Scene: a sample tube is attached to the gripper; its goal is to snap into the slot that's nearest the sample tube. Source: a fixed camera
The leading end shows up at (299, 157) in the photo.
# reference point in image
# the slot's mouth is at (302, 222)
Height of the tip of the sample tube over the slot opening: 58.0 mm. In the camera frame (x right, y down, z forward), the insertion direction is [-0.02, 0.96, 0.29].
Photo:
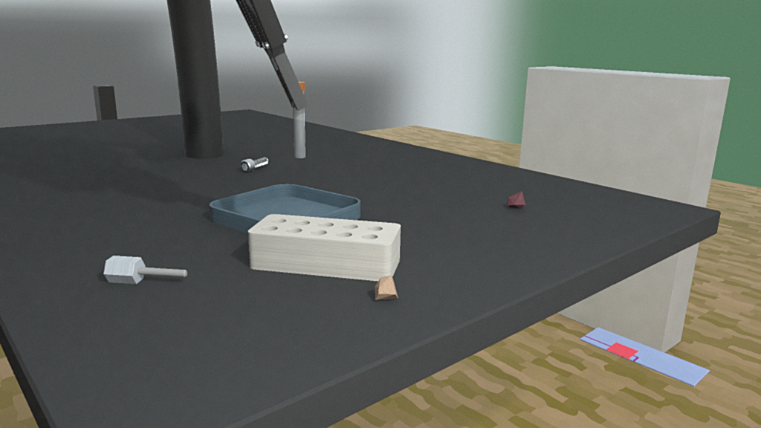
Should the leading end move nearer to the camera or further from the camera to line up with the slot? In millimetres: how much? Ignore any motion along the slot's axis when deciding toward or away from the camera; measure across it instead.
Hard to tell from this view: somewhere between 6 mm nearer and 6 mm further. I'd look again from closer, or from another side.
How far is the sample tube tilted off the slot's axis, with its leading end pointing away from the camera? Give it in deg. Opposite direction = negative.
0
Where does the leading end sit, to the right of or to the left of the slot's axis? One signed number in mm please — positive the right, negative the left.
-1
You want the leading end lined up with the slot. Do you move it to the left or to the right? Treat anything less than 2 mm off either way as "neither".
neither
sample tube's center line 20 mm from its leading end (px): (299, 133)
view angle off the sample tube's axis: 78 degrees
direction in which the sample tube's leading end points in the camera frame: [-0.02, 0.95, 0.30]
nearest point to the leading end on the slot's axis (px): (300, 157)
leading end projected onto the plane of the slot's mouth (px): (301, 222)
